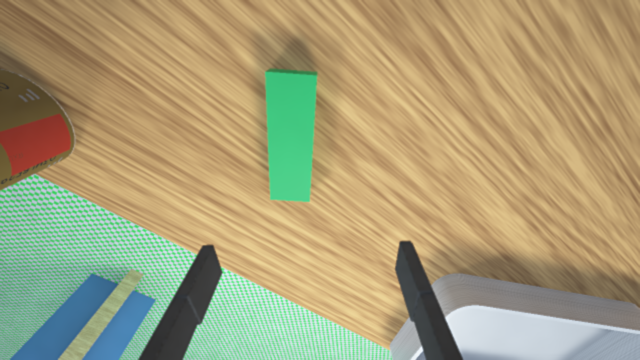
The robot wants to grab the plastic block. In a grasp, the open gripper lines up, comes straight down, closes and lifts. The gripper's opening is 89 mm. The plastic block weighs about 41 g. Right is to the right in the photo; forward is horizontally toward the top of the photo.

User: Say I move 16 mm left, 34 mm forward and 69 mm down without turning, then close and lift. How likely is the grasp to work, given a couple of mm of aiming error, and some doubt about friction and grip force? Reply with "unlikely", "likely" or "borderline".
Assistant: borderline
